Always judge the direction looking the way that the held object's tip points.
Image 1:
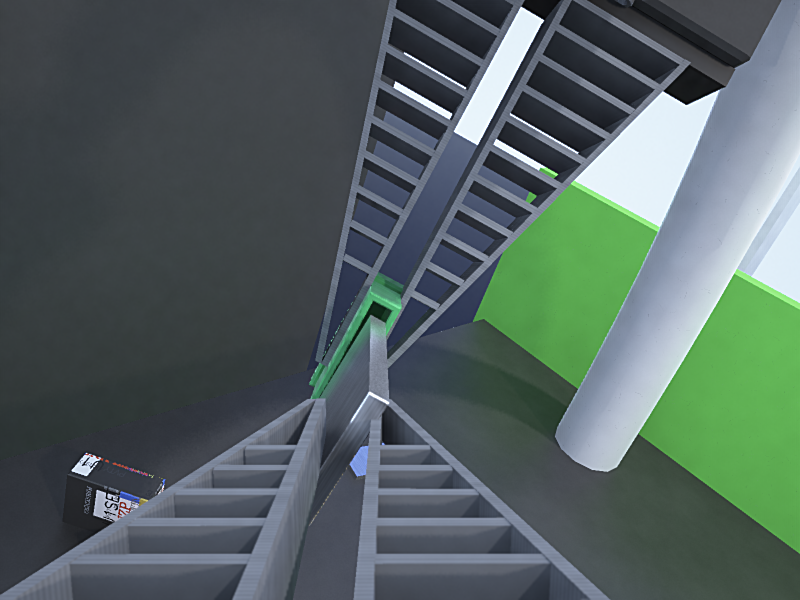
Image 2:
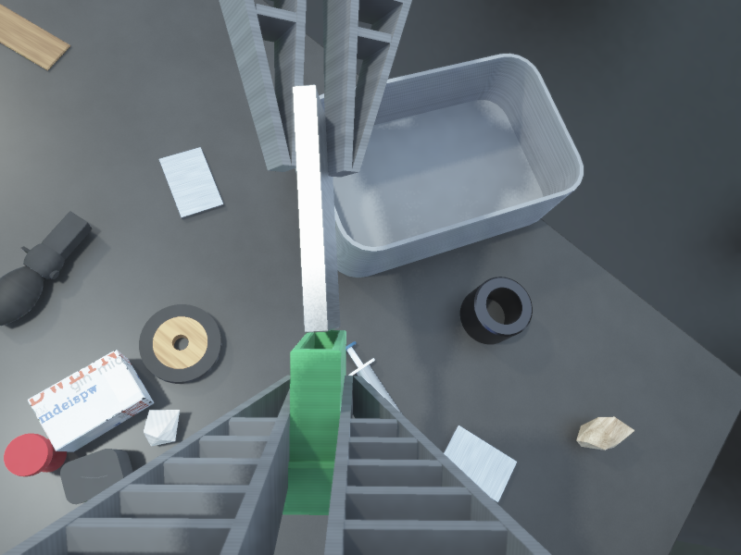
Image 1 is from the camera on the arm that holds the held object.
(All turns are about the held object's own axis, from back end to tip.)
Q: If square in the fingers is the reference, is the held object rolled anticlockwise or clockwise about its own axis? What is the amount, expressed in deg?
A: Clockwise, 30.6 degrees
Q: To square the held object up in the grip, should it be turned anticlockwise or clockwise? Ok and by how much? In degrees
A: Anticlockwise, 30.6 degrees
